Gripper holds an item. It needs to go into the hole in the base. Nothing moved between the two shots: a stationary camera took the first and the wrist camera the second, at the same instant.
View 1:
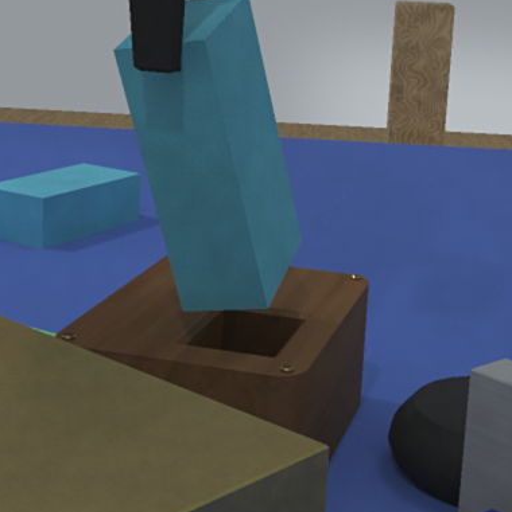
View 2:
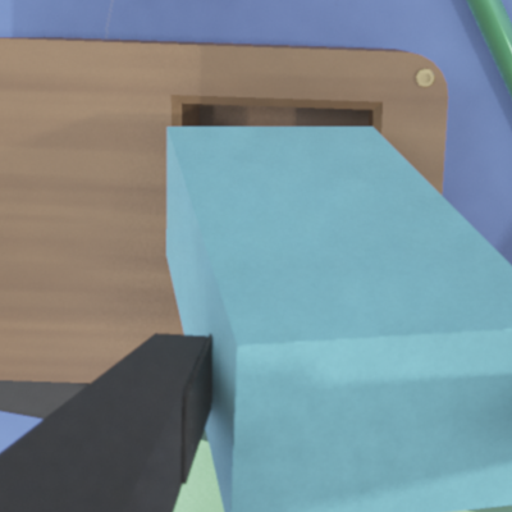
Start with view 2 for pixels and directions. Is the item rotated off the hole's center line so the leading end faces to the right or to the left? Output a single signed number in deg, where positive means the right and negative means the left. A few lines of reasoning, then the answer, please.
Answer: Leading end at (269, 191)
50 mm back along its center line: (327, 297)
If it were straight, that would be at (246, 243)
The difference has a component of 79.4 px to the right
At about 6.17 px/mm, that's 79.4 / 6.17 = 12.9 mm
Its rear end leans asin(12.9 / 50) = 15° that way, so its leading end points to the left
Answer: -15

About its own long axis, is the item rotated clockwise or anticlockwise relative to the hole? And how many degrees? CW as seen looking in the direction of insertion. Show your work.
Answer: Across its leading end, its midline runs from (166, 192) to (366, 189)
Matched to the hole, that would run from (166, 194) to (366, 187)
So it's rolled about 1° clockwise
Answer: Clockwise, 1°

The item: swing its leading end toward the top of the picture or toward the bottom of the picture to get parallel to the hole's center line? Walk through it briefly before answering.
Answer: Leading end at (269, 191)
50 mm back along its center line: (327, 297)
If it were straight, that would be at (246, 243)
The difference has a component of 57.8 px toward the bottom of the picture
At about 5.97 px/mm, that's 57.8 / 5.97 = 9.7 mm
Its rear end leans asin(9.7 / 50) = 11° that way, so its leading end points toward the top of the picture
Answer: Down

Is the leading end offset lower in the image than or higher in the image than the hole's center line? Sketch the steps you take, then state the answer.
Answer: Leading end at (269, 191), hole at (275, 171)
Gap along the axis ≈ 17.7 mm
Pushed straight in, it lands at (275, 178)
Its miss has a component of 7.2 px toward the bottom of the picture
Scale that way ≈ 4.3 px/mm
Offset = 7.2 / 4.3 = 1.7 mm
Answer: Lower
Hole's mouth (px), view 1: (246, 327)
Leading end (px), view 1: (244, 274)
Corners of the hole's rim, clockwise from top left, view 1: (182, 342), (224, 302), (305, 313), (272, 355)
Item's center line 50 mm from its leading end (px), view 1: (210, 135)
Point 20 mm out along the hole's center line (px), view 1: (249, 268)
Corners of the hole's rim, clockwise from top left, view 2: (180, 103), (373, 110), (368, 235), (180, 229)
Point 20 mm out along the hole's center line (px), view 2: (269, 185)
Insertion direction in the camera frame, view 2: [0.01, -0.24, 0.97]
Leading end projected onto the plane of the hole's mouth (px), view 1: (241, 326)

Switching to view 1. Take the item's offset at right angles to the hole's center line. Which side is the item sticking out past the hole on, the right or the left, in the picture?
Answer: left

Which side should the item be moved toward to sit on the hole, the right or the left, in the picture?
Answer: right
